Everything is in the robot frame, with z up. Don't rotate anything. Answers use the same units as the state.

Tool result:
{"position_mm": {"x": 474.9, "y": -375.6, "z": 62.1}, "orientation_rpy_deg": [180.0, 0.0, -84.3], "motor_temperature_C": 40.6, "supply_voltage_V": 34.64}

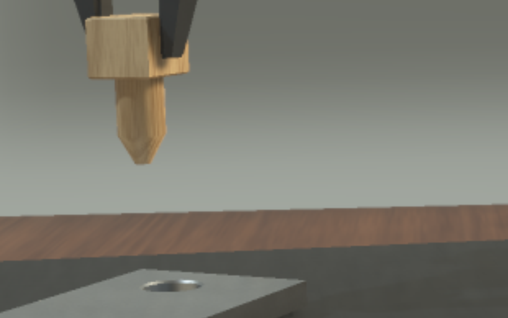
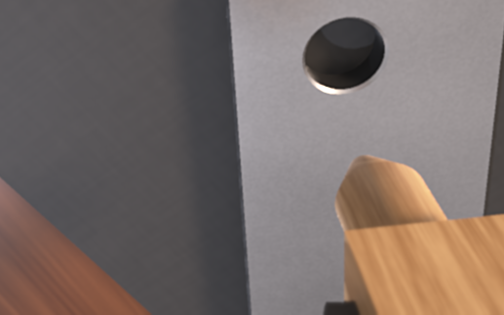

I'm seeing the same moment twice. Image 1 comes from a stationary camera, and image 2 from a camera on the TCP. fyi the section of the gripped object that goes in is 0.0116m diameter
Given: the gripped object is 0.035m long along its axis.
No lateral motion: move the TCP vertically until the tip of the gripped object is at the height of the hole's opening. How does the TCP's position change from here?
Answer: {"x": 0.0, "y": 0.0, "z": -29.0}
